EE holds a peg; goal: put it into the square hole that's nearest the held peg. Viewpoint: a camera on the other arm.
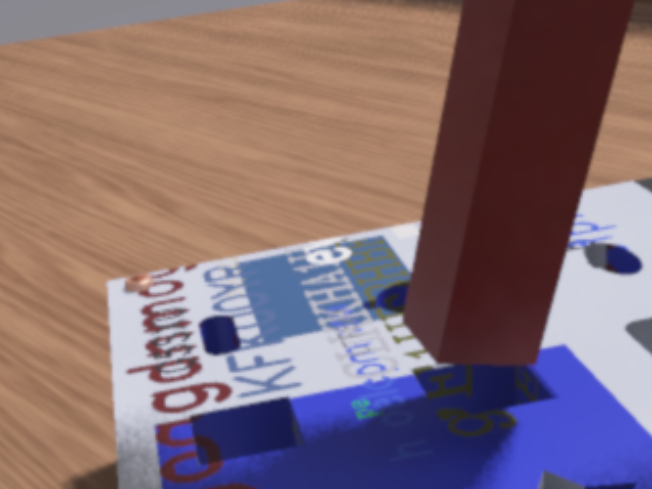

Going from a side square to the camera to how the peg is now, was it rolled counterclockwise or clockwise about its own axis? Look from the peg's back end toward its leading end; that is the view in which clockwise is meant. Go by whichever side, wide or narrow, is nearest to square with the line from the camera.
counterclockwise

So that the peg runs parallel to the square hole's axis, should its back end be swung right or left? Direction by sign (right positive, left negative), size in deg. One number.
-14

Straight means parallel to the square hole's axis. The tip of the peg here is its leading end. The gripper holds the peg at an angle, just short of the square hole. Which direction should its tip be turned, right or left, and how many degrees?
Right, 14 degrees

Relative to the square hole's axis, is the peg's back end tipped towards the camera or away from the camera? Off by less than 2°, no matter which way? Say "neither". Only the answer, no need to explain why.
away

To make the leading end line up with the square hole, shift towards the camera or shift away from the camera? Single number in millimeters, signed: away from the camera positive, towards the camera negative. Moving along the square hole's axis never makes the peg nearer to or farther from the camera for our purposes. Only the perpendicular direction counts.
4.6
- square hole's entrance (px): [480, 382]
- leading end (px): [467, 342]
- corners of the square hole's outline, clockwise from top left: [412, 370], [515, 349], [555, 396], [442, 419]
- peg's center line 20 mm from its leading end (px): [505, 173]
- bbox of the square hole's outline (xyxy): [412, 349, 555, 419]
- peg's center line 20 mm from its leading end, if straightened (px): [461, 176]
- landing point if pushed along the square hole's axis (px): [468, 400]
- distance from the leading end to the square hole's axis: 4.8 mm
